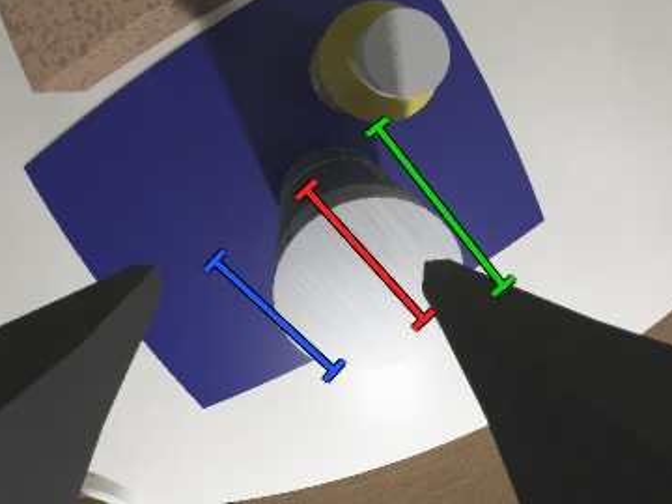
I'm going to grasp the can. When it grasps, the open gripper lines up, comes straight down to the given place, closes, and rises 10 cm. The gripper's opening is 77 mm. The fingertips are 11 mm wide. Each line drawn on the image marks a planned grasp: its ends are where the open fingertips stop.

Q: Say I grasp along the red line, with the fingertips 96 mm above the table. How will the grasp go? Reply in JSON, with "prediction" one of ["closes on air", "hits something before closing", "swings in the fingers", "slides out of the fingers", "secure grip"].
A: {"prediction": "secure grip"}
